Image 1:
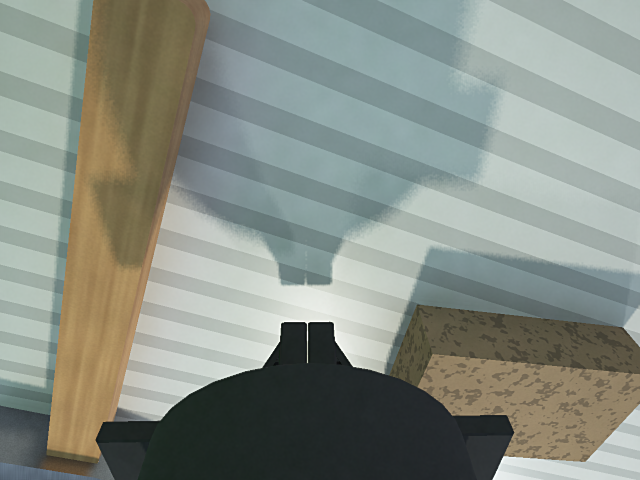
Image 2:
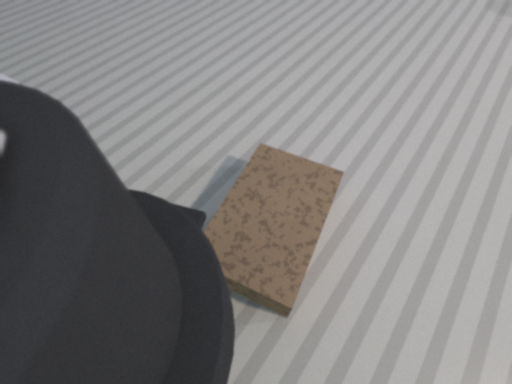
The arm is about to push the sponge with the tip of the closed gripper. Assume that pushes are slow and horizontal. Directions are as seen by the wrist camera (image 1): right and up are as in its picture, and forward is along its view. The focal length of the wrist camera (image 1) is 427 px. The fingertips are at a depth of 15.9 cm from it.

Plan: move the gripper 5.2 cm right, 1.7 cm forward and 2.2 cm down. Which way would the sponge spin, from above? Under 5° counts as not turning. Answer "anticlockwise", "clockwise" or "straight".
straight

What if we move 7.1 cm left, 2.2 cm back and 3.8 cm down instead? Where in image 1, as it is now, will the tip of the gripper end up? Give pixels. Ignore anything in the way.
[85, 462]
